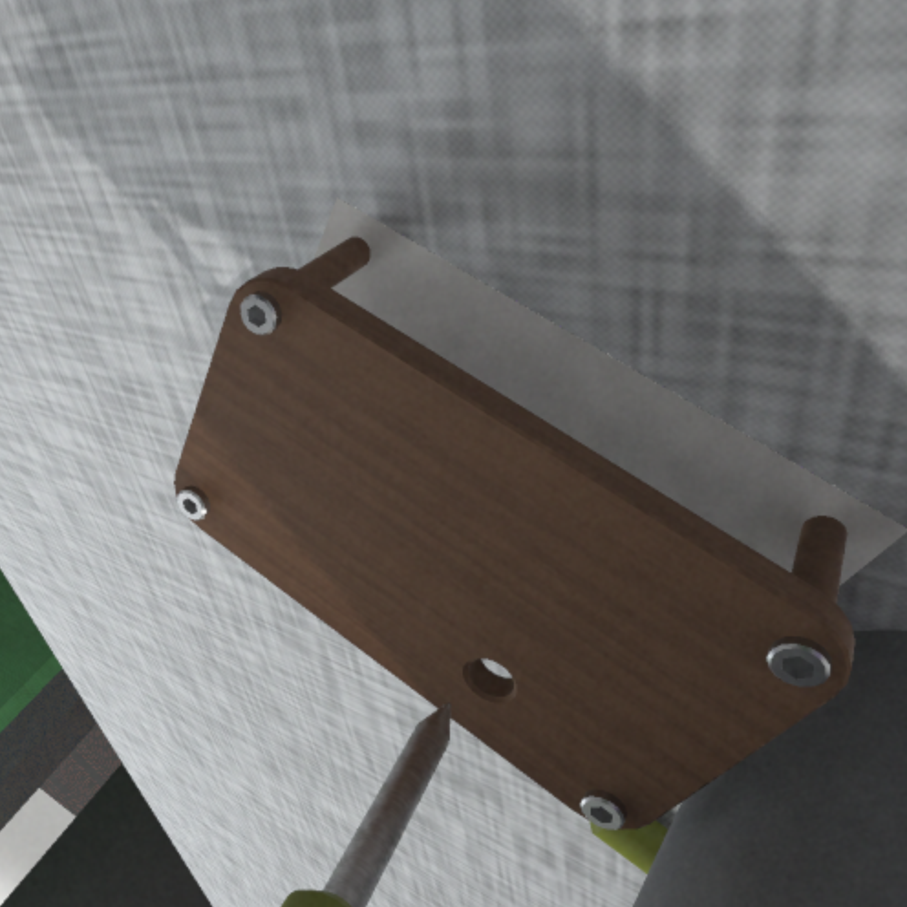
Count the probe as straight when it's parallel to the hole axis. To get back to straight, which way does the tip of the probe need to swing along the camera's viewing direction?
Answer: Toward the camera
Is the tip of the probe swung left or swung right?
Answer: It's swung left.
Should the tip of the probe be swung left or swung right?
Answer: It should be swung right.
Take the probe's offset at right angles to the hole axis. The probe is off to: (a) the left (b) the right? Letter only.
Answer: a
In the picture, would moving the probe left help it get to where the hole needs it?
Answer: No
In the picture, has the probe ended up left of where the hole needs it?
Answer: Yes
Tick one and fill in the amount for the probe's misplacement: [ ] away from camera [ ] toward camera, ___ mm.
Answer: Away from camera, 1.6 mm
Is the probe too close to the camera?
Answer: No.
